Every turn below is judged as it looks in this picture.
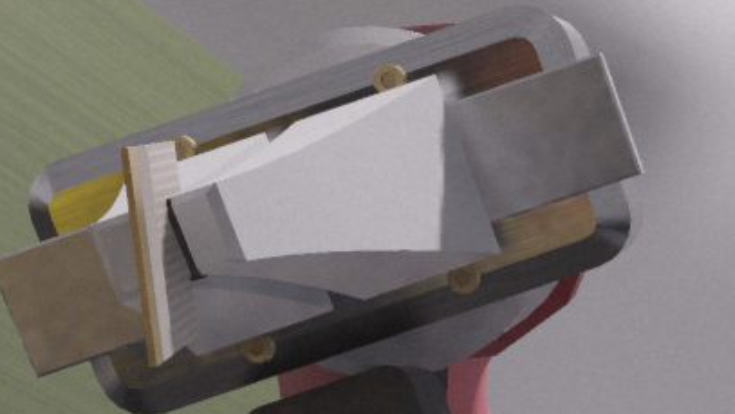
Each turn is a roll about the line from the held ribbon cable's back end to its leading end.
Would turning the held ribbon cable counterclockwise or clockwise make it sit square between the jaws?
Counterclockwise
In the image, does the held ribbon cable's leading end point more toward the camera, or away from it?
Toward
